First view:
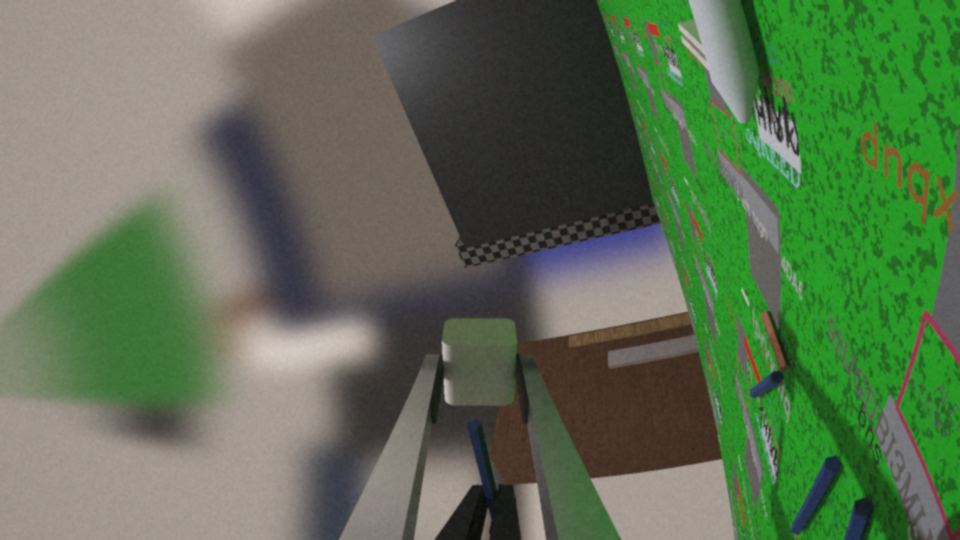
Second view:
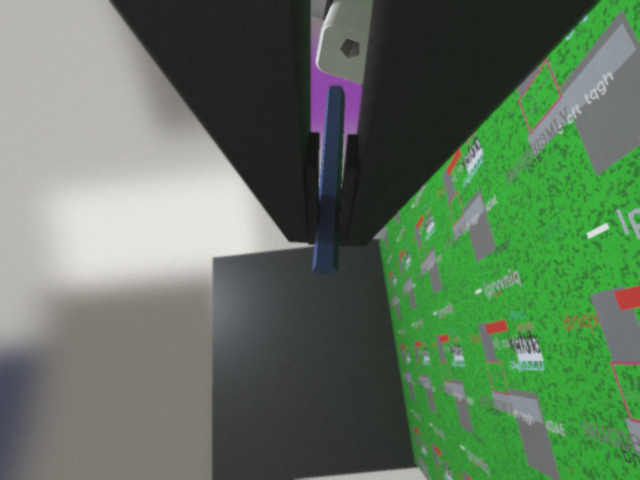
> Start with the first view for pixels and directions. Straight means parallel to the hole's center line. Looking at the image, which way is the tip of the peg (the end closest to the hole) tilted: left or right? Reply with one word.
left
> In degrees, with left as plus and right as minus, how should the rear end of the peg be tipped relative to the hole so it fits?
+10°
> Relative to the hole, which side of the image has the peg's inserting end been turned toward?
Left
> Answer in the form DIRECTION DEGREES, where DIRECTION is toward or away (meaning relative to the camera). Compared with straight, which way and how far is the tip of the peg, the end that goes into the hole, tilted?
away 4
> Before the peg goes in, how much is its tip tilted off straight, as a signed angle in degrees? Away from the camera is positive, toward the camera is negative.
+4°
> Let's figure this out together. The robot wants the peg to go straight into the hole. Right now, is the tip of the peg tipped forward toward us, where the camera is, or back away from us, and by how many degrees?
Back away from us, 4 degrees.
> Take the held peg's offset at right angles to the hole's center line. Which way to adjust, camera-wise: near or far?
Near.
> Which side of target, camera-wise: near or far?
Far.
